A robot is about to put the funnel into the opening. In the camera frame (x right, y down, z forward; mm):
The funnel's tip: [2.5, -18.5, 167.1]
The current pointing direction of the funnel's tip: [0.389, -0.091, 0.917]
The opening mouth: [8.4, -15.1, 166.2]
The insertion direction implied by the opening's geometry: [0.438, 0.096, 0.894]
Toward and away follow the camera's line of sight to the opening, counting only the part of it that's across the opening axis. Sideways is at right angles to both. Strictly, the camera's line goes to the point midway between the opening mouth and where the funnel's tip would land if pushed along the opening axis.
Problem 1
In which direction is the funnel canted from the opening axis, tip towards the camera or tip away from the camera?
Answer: Away
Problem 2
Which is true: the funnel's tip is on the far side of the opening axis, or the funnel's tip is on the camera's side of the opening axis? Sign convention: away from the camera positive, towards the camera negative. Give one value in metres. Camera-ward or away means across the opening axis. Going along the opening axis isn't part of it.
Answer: 0.007
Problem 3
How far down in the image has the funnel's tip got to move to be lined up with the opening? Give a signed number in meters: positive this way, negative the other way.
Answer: 0.001
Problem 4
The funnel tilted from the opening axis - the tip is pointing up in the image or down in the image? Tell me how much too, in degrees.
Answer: 8° up
